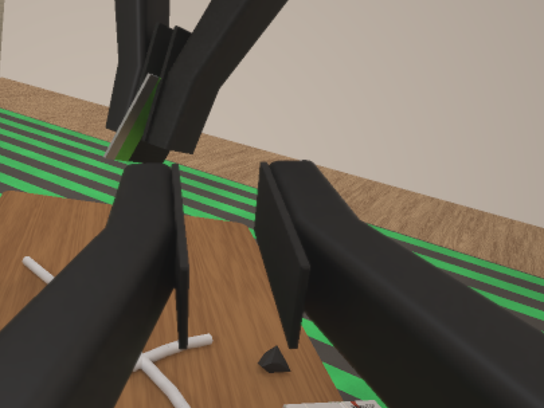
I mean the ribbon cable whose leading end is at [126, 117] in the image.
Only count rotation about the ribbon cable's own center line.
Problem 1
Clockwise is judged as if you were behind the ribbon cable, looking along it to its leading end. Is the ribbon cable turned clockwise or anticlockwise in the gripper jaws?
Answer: Anticlockwise
